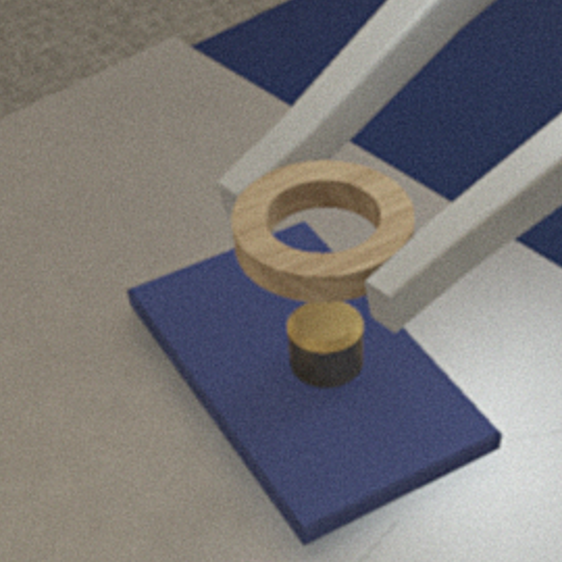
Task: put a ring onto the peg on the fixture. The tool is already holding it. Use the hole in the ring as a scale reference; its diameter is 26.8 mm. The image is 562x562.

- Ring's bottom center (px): (324, 243)
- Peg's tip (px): (324, 319)
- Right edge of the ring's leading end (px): (412, 240)
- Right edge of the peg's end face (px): (355, 318)
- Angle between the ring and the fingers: 78 degrees

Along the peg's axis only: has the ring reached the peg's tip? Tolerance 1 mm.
No
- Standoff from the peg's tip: 20.6 mm
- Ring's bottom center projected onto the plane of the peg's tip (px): (326, 311)

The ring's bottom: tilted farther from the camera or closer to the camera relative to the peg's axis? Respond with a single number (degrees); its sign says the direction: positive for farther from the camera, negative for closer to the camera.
0

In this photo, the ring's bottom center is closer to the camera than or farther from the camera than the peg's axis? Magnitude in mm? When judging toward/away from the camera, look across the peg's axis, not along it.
2.8 mm farther
